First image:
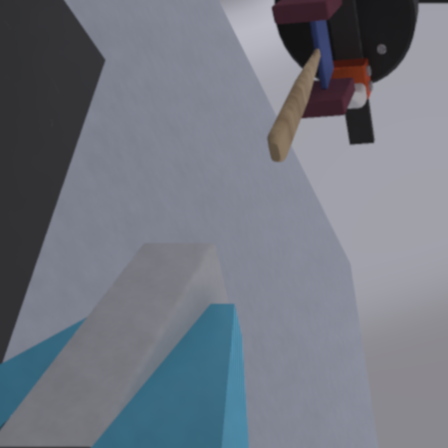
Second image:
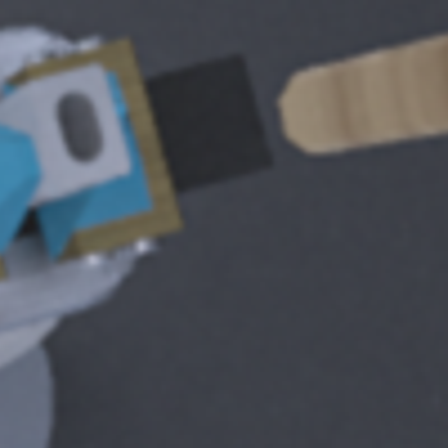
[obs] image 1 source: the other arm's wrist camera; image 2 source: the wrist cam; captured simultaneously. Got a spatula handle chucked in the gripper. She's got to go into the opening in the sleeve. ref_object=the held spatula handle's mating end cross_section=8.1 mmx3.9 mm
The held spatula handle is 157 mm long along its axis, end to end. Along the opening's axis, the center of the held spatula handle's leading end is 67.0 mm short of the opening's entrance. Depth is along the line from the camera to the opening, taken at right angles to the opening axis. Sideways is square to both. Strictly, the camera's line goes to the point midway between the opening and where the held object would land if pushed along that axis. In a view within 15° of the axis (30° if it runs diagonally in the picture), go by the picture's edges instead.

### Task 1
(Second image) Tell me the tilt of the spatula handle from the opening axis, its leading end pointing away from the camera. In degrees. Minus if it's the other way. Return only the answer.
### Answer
-4
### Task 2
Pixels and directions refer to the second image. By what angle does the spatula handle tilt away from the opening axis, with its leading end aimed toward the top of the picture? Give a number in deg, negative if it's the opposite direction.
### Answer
4
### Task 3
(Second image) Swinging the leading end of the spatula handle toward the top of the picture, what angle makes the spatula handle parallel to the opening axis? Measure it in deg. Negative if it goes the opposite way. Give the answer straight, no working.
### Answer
-4
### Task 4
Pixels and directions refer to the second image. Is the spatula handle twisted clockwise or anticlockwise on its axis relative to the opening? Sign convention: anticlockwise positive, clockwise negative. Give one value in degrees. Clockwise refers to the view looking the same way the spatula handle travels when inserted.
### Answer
-4
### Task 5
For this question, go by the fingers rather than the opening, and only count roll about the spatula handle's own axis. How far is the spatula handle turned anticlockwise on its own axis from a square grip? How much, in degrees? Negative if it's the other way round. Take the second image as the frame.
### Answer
0
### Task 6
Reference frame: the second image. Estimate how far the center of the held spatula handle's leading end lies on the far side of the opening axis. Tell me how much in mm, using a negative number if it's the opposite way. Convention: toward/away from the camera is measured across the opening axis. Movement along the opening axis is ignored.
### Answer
3
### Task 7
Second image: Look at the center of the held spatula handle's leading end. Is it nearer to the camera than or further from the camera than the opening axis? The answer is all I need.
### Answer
Further
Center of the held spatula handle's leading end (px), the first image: (274, 152)
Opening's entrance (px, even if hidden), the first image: (189, 284)
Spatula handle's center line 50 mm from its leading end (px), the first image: (298, 97)
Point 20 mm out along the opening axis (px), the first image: (228, 218)
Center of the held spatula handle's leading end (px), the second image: (293, 116)
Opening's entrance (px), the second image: (79, 127)
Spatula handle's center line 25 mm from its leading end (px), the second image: (410, 91)
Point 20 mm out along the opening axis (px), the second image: (119, 108)
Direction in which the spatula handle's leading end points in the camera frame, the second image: [-0.36, 0.00, 0.93]
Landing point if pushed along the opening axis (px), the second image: (122, 177)
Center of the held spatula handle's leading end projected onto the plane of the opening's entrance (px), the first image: (177, 325)
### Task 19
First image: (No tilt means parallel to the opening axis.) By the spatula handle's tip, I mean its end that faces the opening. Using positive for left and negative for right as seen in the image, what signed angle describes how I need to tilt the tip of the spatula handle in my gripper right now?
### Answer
2°
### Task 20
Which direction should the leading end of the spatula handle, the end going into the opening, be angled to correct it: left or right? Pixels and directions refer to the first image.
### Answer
left
